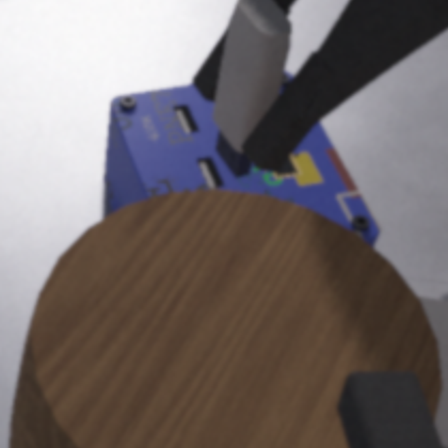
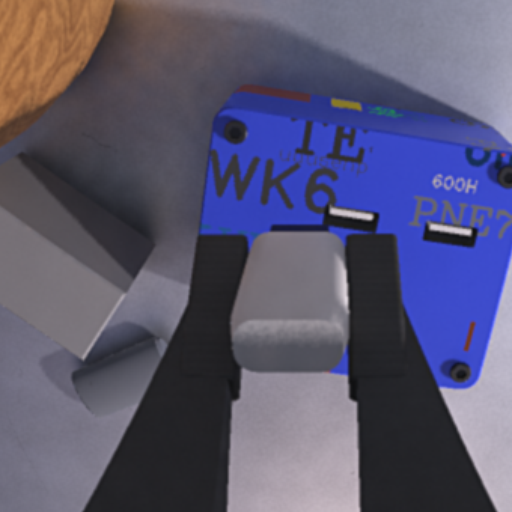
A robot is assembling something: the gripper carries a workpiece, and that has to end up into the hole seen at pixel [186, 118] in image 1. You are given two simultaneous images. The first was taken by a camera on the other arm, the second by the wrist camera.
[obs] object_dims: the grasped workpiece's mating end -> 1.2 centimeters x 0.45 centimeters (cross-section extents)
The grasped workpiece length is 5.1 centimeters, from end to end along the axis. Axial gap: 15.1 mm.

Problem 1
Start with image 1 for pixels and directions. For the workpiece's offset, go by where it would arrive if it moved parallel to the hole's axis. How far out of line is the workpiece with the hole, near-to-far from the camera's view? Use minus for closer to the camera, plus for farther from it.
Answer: -30.5 mm

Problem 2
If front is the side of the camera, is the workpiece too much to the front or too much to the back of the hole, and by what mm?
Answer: Too much to the front, 30.5 mm.

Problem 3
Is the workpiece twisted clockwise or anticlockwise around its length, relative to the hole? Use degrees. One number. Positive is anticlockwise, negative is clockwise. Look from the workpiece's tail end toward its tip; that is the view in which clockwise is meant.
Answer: 9.9

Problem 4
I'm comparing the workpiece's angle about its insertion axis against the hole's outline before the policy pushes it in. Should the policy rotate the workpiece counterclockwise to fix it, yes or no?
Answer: No.

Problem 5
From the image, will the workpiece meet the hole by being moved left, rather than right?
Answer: Yes

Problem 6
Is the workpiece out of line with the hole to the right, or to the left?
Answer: right

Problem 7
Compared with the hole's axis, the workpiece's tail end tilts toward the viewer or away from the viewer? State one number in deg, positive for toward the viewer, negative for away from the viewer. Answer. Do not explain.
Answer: 0.2
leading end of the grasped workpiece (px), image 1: x=232, y=162
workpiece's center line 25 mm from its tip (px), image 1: x=246, y=94
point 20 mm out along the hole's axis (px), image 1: x=194, y=68
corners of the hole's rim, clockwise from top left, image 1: x=172, y=106, x=187, y=103, x=200, y=131, x=184, y=134
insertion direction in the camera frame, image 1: [-0.01, 0.62, 0.79]
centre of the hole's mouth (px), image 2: x=450, y=234
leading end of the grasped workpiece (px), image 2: x=300, y=234
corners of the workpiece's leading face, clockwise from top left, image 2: x=270, y=224, x=329, y=224, x=329, y=244, x=271, y=245
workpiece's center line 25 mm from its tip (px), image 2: x=295, y=280
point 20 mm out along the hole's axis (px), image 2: x=465, y=266
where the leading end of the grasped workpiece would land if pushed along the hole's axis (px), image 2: x=302, y=212
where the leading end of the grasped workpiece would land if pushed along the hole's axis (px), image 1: x=223, y=199

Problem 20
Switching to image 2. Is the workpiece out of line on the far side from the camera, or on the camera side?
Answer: On the camera side, 11.9 mm.

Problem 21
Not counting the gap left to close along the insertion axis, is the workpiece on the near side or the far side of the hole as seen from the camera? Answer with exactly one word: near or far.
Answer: near

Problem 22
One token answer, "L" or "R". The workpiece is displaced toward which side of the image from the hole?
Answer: L

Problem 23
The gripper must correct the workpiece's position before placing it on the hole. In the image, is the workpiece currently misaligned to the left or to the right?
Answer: To the left
